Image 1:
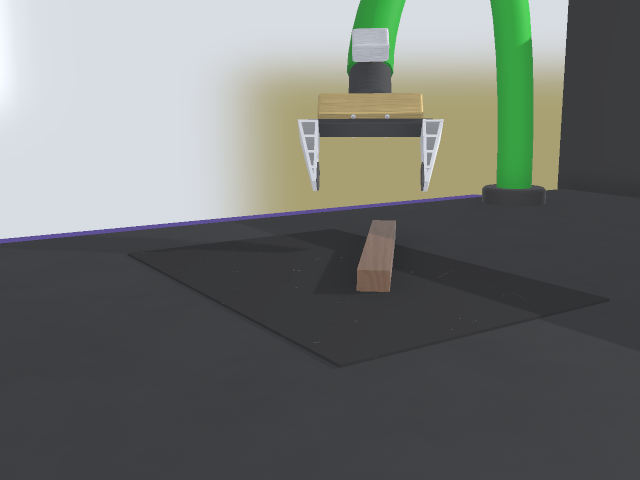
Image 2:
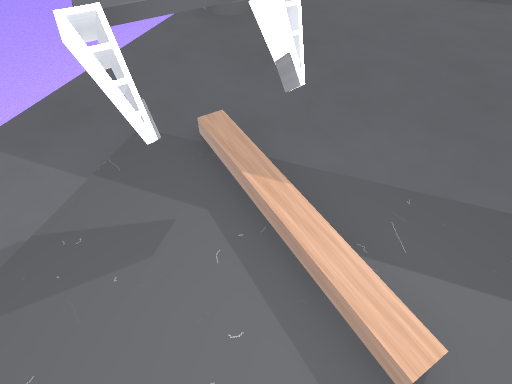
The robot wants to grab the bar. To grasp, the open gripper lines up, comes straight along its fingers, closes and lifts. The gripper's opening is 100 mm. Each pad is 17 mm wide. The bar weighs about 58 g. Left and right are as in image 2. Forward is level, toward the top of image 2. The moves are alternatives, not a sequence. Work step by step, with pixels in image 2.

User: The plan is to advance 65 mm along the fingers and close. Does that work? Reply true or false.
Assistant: Open fingertips: (203, 236) and (320, 173)
Their height above the table: 11 mm
Way in: clear.
The fingers overlap it by 14 mm from their tips.
Width at the pads: 24 mm
Once gripped, the pads press on it head-on.
Weight: about 58 g
Center of mass: (284, 207)
The pads can hold that.
Answer: true

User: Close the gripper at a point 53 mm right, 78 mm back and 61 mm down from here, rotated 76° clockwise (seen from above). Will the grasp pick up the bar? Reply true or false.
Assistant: Open fingertips: (254, 224) and (390, 321)
Their height above the table: 0 mm
Way in: a finger hits the bar at (272, 186).
Answer: false

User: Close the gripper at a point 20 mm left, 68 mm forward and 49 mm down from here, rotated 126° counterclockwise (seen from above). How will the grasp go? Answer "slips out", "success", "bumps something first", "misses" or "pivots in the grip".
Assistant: Open fingertips: (168, 105) and (269, 127)
Their height above the table: 12 mm
Way in: clear.
The fingers overlap it by 14 mm from their tips.
They meet a corner or a slope.
That's too steep for friction to hold.
Answer: slips out

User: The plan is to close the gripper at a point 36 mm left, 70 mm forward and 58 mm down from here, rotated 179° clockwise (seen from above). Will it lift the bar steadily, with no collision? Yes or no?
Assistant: Open fingertips: (150, 141) and (244, 105)
Their height above the table: 3 mm
Way in: a finger hits the table at (149, 152).
Answer: No

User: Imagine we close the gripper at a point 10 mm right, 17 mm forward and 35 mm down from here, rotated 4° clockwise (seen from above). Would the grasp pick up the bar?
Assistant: Open fingertips: (187, 161) and (300, 119)
Their height above the table: 26 mm
Way in: clear.
Between the pads: nothing. They close 5 mm short of it.
Answer: No.
